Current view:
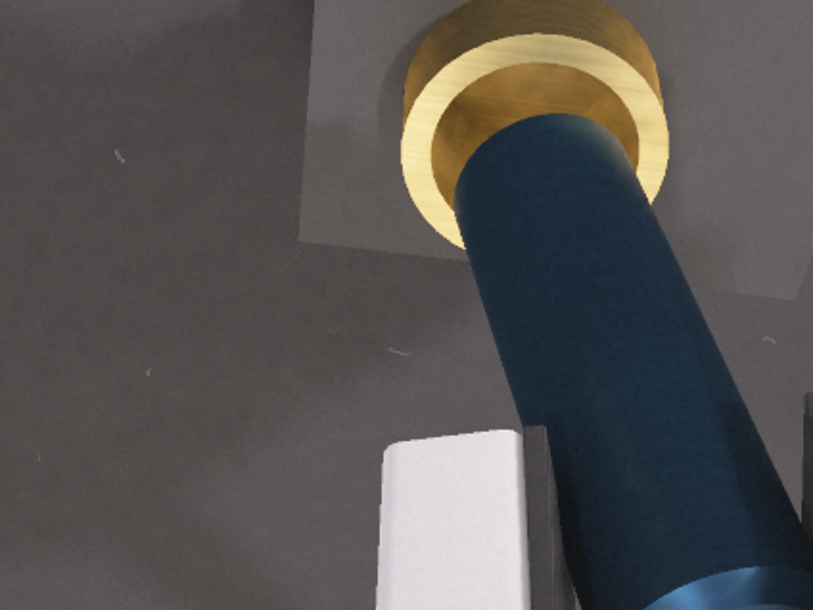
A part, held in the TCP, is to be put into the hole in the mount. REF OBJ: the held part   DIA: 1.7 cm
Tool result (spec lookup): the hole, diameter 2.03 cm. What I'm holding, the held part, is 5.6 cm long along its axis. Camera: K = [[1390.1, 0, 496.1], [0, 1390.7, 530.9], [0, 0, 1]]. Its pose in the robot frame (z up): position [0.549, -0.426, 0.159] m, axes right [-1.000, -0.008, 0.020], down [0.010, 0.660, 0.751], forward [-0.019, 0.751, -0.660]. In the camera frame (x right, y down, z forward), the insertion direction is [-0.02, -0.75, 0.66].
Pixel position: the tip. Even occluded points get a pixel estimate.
(538,182)
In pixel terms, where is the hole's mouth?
(535,157)
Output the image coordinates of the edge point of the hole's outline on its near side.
(528,62)
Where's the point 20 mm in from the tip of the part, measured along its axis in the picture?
(593,321)
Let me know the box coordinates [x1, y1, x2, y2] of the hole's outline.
[430, 62, 639, 243]
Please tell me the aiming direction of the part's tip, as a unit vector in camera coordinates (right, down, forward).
[-0.21, -0.75, 0.63]
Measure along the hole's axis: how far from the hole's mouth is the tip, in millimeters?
5 mm
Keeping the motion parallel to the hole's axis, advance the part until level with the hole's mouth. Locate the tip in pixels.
(536,150)
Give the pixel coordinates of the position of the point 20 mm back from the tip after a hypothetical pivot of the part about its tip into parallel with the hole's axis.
(547,321)
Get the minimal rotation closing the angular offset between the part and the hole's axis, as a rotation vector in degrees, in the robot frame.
[1, 11, 0]
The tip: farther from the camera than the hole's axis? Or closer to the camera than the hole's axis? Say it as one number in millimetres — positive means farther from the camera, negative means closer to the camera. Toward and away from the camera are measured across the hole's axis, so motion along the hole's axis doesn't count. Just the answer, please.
-1
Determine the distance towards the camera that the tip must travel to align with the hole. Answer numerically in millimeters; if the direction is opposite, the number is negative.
-1
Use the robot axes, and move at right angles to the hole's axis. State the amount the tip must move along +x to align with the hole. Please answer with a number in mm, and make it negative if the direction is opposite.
0
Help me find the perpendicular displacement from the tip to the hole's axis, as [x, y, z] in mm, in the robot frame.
[0.1, 0.8, 0.0]
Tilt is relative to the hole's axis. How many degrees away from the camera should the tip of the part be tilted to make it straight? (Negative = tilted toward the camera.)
2°
